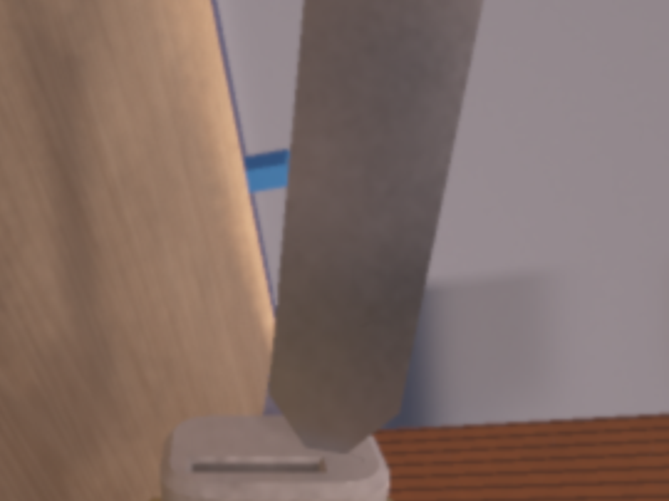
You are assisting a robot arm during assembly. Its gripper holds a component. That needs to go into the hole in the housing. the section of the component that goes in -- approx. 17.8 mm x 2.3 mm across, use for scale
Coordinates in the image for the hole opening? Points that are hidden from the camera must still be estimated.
(255, 464)
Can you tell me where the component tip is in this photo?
(325, 449)
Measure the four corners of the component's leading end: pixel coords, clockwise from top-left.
(306, 443), (346, 450), (346, 454), (305, 447)
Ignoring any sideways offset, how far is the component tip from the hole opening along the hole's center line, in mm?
2 mm
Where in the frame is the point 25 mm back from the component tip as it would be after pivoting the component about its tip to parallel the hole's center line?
(340, 276)
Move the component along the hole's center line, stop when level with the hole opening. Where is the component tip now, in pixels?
(324, 462)
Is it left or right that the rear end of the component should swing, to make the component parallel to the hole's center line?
left
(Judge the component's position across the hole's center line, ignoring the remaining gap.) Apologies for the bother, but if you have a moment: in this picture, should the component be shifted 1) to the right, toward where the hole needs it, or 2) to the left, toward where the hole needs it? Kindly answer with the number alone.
2
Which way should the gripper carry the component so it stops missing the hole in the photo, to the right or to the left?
It should carry it to the left.
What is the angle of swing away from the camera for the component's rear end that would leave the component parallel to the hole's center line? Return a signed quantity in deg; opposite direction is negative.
1.1
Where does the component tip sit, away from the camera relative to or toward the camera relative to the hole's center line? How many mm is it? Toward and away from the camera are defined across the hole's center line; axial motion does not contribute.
2 mm away
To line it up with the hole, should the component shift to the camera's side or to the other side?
the camera's side
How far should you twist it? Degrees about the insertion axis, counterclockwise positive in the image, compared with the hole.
+14.1
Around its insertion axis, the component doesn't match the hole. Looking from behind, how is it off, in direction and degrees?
Clockwise by 14.1°
